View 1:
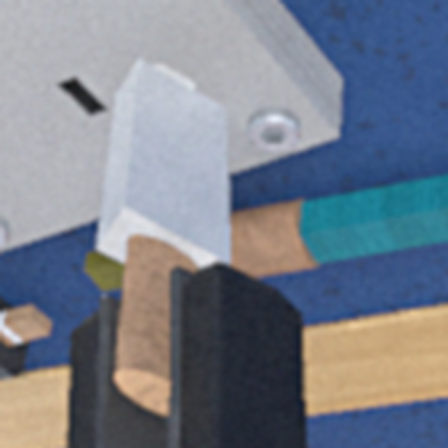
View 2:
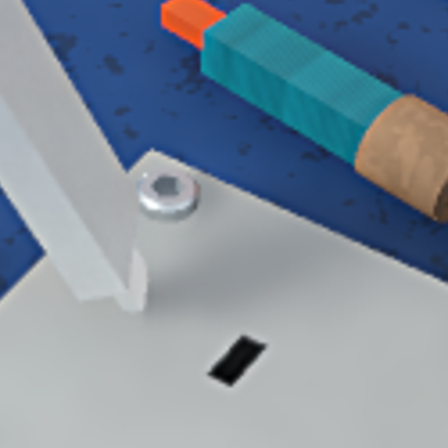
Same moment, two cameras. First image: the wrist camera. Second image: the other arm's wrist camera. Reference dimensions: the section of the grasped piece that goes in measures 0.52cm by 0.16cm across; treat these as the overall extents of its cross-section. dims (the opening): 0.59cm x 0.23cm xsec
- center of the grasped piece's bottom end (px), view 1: (172, 75)
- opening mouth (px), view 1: (83, 96)
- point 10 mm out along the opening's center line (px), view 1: (71, 164)
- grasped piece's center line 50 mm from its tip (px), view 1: (161, 314)
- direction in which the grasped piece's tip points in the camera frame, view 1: [0.01, -0.52, 0.86]
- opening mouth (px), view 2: (237, 360)
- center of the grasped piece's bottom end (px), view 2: (140, 295)
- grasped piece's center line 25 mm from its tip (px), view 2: (27, 119)
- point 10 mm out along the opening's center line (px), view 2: (246, 280)
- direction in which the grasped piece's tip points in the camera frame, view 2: [0.45, 0.46, 0.76]
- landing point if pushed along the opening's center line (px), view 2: (139, 300)
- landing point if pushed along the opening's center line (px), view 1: (172, 71)
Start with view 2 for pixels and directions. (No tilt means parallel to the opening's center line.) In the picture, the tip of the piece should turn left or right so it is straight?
left
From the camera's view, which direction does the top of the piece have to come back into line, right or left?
Right
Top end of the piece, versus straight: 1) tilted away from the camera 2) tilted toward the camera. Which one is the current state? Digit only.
2
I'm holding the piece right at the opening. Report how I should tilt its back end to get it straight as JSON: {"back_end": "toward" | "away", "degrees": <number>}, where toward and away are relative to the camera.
{"back_end": "away", "degrees": 8}
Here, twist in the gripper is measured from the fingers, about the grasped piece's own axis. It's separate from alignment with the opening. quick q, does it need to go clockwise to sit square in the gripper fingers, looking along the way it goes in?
yes
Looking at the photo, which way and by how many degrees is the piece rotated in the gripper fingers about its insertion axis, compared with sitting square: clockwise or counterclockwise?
counterclockwise, 20°
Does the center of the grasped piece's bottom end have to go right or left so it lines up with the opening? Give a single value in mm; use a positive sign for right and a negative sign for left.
9.5
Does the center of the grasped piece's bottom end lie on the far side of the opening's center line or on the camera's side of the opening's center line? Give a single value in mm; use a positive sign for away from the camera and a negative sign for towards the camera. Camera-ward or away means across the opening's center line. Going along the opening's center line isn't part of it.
6.9
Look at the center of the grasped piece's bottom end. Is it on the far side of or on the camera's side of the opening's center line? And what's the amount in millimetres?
far side, 6.9 mm
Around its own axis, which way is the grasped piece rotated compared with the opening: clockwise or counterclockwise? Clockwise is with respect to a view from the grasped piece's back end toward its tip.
counterclockwise
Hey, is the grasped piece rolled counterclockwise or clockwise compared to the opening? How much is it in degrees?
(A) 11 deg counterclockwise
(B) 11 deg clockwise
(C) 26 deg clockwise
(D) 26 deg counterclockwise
D
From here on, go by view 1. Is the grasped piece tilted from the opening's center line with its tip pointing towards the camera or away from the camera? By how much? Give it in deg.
away, 26 deg
